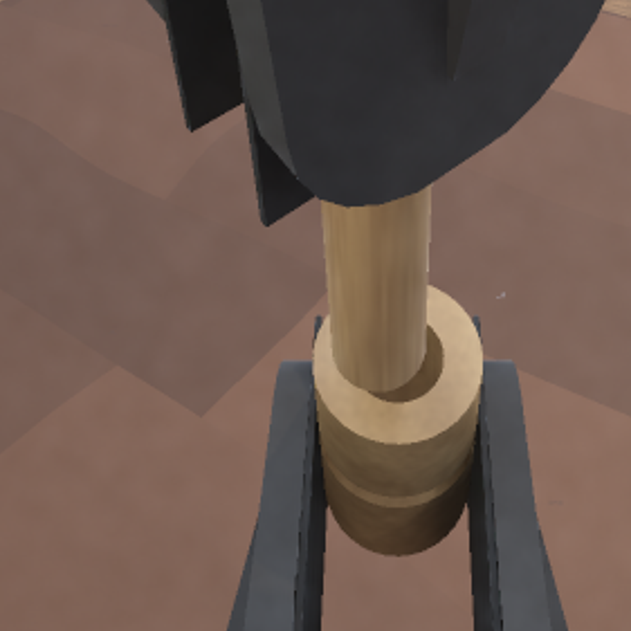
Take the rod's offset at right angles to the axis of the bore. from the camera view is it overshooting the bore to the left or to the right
to the left

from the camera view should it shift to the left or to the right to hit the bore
to the right

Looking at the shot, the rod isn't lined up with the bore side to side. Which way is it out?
Left

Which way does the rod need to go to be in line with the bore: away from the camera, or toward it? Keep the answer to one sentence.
It needs to go away from the camera.
